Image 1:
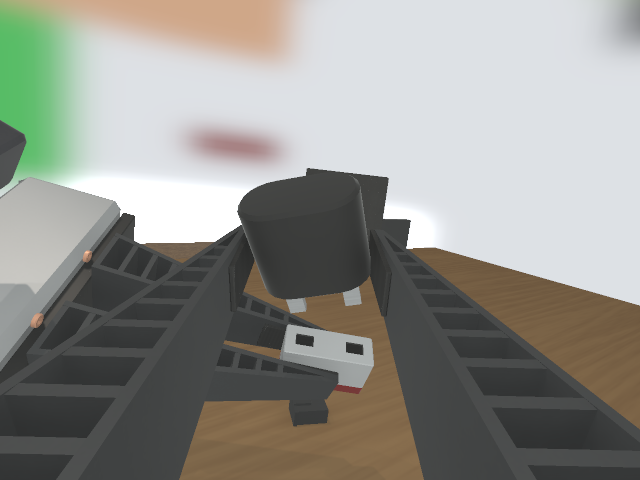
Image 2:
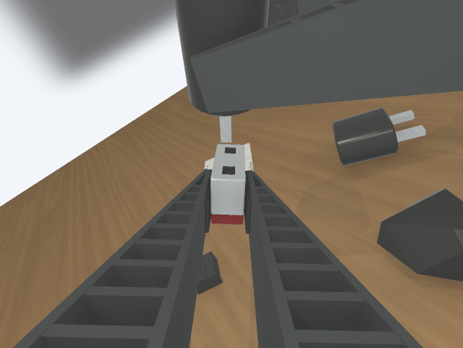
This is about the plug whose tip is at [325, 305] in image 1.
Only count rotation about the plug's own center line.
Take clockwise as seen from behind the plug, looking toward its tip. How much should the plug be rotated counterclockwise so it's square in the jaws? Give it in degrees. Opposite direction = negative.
0
